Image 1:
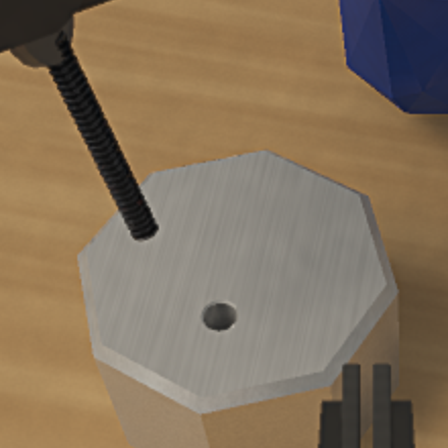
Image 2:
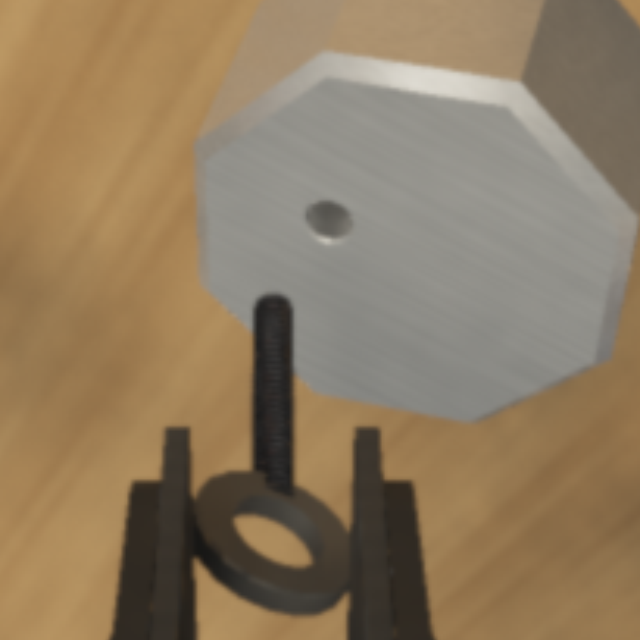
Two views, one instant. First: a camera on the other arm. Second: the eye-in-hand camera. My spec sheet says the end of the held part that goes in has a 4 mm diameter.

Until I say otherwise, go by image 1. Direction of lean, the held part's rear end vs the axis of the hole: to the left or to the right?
left
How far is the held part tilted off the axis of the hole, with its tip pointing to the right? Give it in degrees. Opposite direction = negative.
9
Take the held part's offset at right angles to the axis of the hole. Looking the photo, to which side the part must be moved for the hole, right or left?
Right
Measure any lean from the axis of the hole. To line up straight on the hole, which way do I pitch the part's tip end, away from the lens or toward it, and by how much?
Away from the lens, 15°
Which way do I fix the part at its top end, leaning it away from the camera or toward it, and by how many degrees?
Toward the camera, 15°
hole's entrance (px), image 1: (219, 315)
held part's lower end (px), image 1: (145, 232)
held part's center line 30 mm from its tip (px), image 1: (50, 38)
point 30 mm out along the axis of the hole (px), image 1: (190, 184)
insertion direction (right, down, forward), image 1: [0.02, 0.47, 0.88]
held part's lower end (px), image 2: (273, 308)
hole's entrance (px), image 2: (328, 222)
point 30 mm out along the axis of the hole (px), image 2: (255, 415)
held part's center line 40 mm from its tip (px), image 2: (273, 579)
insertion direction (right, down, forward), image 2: [0.26, -0.75, 0.61]
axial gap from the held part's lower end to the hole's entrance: 22.6 mm
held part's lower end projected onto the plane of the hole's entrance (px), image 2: (328, 166)
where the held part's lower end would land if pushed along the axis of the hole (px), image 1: (172, 326)
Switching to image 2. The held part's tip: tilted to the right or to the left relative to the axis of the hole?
left
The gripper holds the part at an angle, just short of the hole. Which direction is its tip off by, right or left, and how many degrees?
Left, 12 degrees
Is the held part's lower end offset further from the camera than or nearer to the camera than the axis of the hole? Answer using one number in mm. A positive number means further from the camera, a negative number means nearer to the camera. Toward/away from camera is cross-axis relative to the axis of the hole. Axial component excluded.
-7.1
